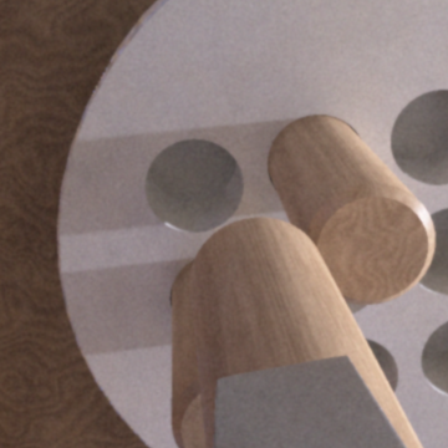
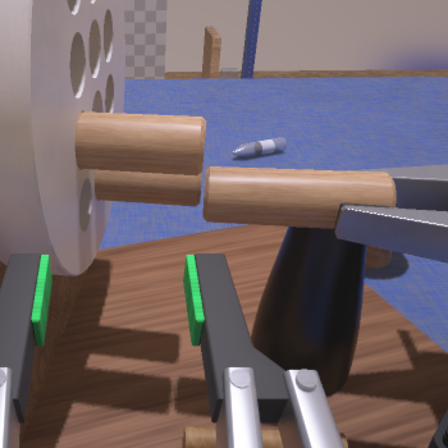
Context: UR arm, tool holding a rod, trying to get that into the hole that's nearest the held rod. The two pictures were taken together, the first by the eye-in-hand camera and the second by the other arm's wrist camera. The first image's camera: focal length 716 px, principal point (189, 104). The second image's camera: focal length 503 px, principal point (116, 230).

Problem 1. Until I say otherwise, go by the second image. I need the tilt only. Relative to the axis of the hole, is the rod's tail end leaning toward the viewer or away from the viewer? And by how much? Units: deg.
Toward, 0.7°
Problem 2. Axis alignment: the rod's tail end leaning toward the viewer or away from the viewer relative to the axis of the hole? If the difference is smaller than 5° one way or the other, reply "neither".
neither
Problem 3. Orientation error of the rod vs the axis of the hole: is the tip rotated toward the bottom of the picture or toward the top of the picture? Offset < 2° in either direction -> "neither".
neither
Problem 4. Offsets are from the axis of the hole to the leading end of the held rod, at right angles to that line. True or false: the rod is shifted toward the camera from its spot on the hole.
True
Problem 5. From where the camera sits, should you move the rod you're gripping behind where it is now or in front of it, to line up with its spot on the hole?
Behind
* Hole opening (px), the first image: (194, 186)
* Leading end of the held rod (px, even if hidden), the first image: (255, 276)
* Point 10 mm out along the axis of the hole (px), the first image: (195, 201)
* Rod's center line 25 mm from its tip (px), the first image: (280, 358)
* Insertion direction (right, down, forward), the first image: [-0.02, -0.23, 0.97]
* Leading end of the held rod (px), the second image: (204, 194)
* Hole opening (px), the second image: (85, 205)
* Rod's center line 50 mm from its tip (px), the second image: (332, 199)
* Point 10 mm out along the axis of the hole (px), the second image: (108, 206)
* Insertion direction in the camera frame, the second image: [-0.98, -0.08, 0.16]
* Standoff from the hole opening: 50.6 mm
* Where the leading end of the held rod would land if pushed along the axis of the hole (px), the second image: (84, 186)
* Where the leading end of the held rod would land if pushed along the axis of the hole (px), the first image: (231, 179)
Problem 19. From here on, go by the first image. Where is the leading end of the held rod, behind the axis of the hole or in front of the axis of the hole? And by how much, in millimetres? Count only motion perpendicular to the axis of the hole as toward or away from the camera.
In front, 0.3 mm
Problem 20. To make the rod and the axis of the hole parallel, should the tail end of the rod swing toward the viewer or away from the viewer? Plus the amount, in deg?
Away, 0.1°
